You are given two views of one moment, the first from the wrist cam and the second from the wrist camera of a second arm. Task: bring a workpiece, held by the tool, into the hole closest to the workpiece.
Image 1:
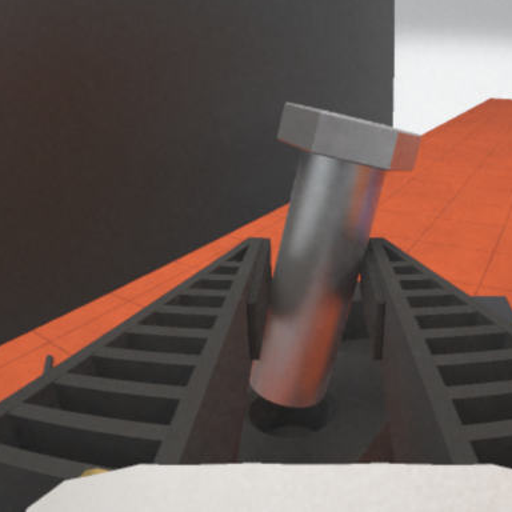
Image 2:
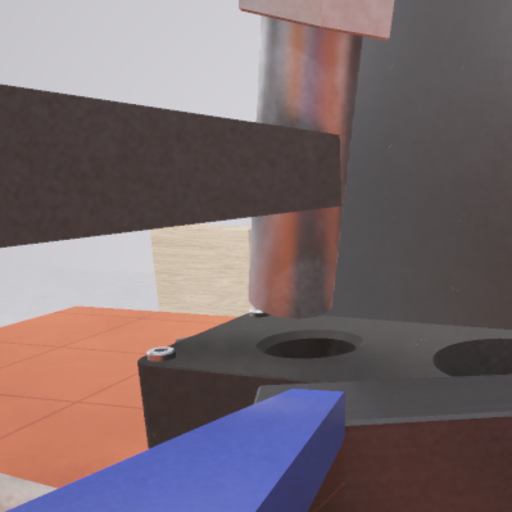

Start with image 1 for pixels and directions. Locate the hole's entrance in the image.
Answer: (289, 406)
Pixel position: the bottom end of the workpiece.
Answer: (287, 384)
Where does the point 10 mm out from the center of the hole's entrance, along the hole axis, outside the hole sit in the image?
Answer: (288, 380)
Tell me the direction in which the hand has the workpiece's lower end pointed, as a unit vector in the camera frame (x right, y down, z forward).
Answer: [-0.23, 0.97, 0.09]
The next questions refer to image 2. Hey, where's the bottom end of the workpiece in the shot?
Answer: (290, 300)
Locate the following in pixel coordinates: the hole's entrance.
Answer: (311, 342)
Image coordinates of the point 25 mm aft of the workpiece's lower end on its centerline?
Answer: (298, 206)
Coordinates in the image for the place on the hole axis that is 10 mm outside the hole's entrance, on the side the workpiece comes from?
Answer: (309, 306)
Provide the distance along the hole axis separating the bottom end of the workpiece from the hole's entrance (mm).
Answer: 12
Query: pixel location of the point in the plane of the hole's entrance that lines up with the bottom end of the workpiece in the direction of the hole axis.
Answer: (293, 344)
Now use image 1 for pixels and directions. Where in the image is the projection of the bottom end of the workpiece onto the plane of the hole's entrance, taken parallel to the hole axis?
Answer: (288, 416)
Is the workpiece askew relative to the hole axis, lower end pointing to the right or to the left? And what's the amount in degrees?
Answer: 14° left
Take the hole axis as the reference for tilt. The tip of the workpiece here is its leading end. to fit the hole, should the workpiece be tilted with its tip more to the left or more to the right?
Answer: right
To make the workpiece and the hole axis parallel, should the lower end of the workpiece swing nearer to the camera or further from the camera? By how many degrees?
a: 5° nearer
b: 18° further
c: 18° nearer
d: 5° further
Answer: d
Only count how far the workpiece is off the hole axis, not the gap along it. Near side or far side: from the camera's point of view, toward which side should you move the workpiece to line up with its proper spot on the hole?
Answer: Far side
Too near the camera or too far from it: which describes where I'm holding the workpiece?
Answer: Too near the camera.
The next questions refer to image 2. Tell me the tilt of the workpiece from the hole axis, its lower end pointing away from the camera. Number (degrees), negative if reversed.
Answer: 13
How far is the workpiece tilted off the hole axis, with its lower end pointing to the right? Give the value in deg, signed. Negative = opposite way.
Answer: -7
